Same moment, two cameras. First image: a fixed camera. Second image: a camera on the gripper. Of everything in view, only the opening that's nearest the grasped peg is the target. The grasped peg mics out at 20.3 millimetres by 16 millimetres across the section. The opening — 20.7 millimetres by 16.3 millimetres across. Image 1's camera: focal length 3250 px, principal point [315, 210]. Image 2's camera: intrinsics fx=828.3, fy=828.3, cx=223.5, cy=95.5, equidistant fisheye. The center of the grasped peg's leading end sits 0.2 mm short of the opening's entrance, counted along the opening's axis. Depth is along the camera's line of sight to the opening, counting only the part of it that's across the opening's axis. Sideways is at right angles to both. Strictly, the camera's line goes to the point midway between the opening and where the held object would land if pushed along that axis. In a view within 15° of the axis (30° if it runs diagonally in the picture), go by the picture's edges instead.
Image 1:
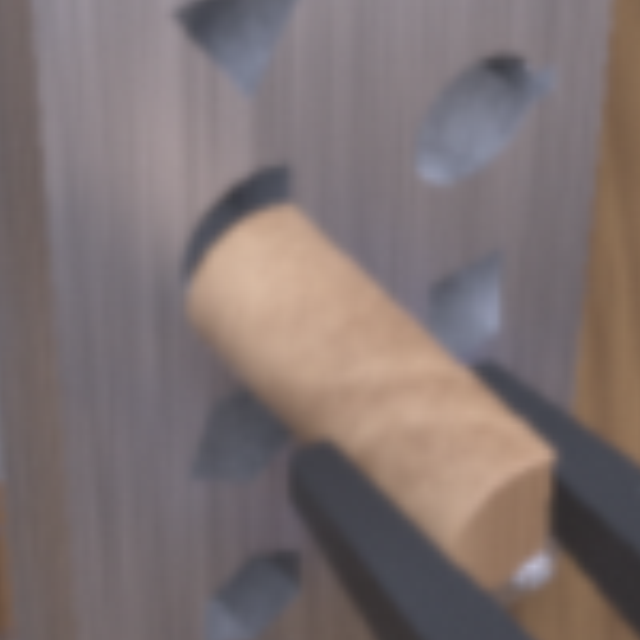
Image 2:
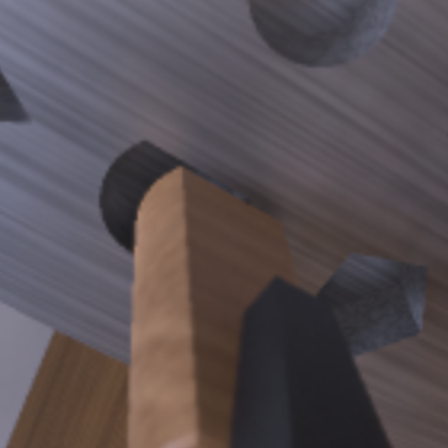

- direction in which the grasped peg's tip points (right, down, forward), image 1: [-0.60, -0.57, 0.56]
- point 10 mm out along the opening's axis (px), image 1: [300, 283]
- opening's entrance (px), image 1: [251, 235]
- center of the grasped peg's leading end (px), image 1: [250, 270]

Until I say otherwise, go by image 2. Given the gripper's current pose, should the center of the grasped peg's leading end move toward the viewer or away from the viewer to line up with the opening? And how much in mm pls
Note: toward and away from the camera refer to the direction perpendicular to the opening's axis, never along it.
toward, 3.7 mm

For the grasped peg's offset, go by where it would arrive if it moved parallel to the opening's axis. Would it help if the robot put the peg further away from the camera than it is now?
No

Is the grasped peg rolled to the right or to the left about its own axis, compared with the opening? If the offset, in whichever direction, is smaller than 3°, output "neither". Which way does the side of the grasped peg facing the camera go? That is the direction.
neither

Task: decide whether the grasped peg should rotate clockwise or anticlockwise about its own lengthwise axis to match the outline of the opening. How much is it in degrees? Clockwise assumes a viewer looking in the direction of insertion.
0°
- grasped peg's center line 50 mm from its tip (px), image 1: [510, 524]
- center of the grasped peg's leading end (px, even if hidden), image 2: [209, 224]
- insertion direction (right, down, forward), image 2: [-0.07, -0.37, 0.93]
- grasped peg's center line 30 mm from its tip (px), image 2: [224, 363]

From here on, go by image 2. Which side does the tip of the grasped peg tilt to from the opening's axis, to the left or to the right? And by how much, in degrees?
0°
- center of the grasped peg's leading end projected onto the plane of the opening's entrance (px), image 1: [250, 270]
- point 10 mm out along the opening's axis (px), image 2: [175, 241]

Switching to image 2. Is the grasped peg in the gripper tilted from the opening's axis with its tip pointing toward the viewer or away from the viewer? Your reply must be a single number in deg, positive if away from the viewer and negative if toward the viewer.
0
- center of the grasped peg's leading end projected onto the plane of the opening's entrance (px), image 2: [209, 223]
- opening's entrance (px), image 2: [174, 202]
